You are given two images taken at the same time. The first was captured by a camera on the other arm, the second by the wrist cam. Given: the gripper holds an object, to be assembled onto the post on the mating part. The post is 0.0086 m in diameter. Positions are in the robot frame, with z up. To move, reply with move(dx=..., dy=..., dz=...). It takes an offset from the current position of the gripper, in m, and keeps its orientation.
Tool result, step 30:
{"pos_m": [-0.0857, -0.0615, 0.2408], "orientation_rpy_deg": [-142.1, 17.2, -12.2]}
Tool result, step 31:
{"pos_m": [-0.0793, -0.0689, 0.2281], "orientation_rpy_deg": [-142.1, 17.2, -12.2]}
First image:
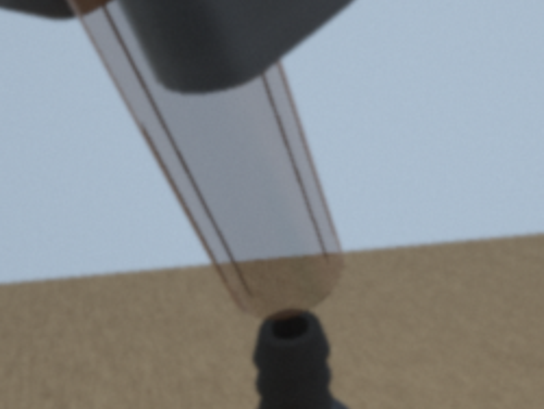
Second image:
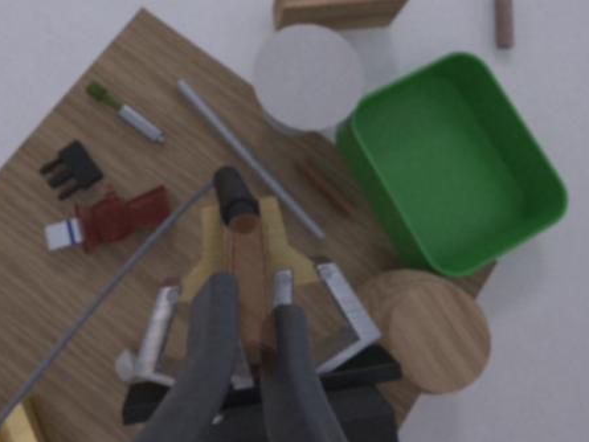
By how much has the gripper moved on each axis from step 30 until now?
[0.0064, -0.0074, -0.0127]
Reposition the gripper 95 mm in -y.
move(dx=0.0000, dy=-0.0950, dz=0.0000)
